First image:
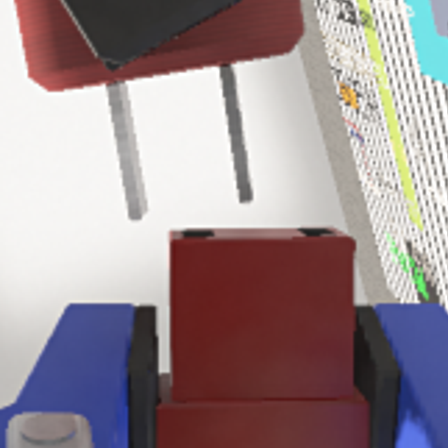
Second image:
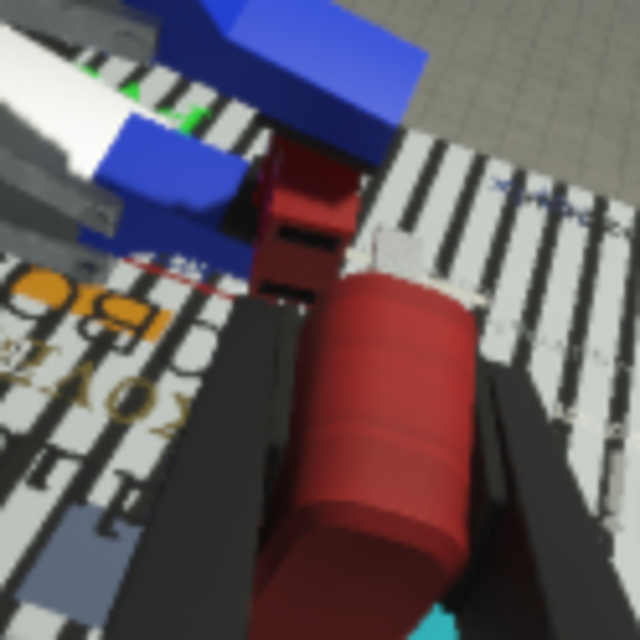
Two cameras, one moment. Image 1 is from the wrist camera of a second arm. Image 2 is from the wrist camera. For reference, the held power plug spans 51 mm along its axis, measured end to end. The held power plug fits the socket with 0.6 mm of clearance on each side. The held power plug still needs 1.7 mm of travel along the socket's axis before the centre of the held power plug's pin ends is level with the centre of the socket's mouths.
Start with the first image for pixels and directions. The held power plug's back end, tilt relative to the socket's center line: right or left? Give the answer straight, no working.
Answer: Left
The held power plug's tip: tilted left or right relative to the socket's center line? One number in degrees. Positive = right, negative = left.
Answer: 9
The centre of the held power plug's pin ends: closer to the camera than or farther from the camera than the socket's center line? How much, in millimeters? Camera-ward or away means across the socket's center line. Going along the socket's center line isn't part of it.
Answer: 9.7 mm farther
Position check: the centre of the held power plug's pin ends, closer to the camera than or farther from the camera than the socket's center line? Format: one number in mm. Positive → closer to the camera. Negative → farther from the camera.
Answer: -9.7
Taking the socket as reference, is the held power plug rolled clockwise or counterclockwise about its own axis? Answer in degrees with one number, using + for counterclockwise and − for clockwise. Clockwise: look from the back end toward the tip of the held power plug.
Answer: -7
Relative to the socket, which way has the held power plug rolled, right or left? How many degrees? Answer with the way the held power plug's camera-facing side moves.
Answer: 7 degrees left
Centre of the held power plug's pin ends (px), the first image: x=193, y=210
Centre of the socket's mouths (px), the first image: x=257, y=232
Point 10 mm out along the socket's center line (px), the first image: x=257, y=137
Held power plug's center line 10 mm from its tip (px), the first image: x=179, y=123
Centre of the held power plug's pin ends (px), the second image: x=381, y=265
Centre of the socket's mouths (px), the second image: x=298, y=266
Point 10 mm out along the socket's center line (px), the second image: x=288, y=327
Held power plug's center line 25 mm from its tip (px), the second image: x=363, y=412
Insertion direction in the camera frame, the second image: [0.10, -0.79, 0.60]
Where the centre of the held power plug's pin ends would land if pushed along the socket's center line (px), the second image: x=382, y=255
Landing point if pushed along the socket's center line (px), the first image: x=193, y=224
